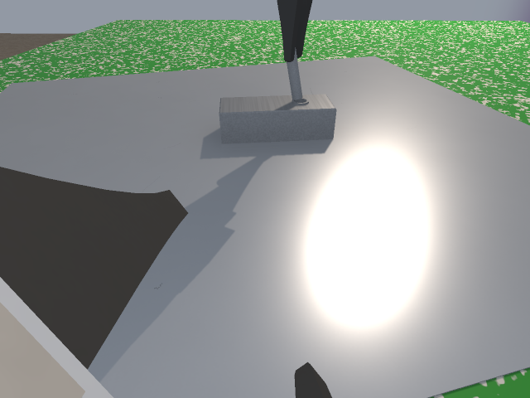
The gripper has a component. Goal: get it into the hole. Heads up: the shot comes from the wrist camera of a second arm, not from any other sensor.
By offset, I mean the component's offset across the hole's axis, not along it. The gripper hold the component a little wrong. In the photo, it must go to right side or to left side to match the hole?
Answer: Right side
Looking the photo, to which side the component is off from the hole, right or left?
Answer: Left
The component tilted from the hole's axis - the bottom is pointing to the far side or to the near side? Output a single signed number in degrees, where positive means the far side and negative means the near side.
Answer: -5
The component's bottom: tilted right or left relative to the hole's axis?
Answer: right
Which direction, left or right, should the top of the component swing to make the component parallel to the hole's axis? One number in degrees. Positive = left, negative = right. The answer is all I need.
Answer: -11
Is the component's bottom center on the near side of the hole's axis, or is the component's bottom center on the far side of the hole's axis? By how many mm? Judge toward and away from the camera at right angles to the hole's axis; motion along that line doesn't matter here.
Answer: Can't tell exactly from this view: somewhere between 5.0 mm to the near side and 5.0 mm to the far side. I'd look again from closer, or from another side.
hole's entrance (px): (300, 100)
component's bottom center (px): (297, 98)
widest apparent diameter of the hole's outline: 11 px
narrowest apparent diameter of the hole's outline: 4 px
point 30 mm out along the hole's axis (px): (302, 58)
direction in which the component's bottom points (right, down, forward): [0.19, 0.86, 0.47]
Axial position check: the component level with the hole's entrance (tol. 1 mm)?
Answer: yes
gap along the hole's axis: 1.0 mm
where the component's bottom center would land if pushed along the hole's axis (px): (297, 99)
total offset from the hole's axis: 3.1 mm
